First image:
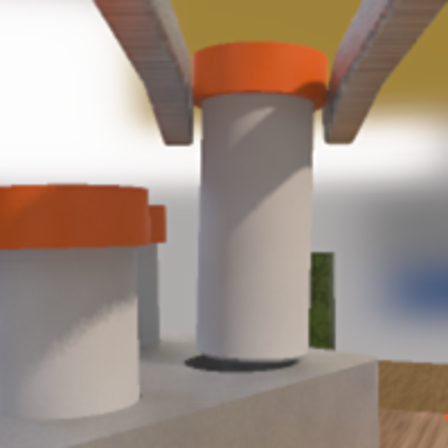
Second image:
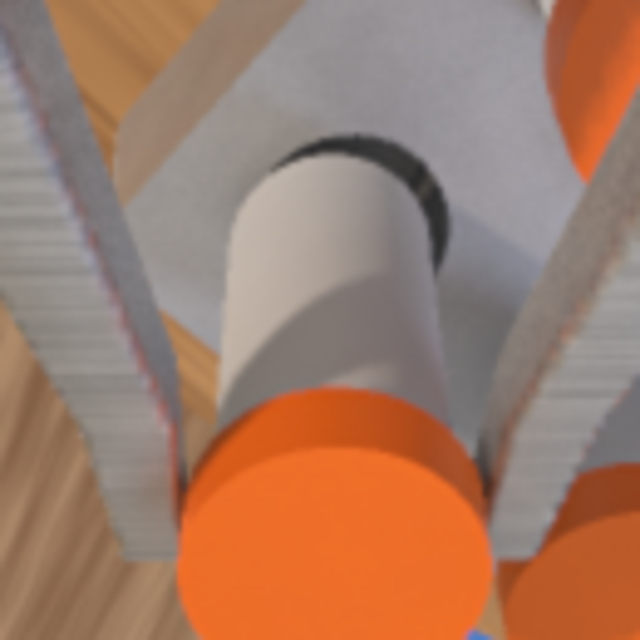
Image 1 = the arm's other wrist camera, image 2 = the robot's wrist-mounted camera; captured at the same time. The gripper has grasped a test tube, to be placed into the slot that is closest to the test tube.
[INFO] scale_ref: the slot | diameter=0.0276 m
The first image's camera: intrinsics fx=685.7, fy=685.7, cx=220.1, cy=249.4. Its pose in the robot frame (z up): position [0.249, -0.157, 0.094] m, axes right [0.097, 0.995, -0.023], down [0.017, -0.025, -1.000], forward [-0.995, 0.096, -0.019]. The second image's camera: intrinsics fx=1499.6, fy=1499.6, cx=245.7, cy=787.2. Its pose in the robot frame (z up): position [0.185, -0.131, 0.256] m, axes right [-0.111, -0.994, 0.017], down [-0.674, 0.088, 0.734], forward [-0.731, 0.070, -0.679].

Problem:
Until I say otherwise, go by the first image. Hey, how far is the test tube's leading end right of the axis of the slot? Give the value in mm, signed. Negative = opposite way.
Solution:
2.5
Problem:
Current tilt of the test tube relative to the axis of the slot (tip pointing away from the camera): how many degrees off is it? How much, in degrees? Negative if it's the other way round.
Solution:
0
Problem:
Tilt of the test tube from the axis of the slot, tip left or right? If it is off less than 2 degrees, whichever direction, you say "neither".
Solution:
left
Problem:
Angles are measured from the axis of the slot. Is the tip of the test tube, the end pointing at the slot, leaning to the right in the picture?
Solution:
No
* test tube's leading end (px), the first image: (251, 353)
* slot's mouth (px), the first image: (241, 361)
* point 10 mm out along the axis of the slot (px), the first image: (240, 319)
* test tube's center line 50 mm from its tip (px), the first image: (256, 145)
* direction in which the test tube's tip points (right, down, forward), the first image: [-0.03, 1.00, 0.03]
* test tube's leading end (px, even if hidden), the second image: (329, 250)
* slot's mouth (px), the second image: (347, 235)
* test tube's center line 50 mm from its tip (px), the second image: (332, 466)
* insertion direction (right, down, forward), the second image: [-0.02, -0.73, 0.68]
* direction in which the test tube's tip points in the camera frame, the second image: [0.03, -0.73, 0.68]
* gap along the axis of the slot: 1.7 mm
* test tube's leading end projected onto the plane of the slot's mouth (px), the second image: (328, 244)
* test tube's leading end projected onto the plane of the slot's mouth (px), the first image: (251, 359)
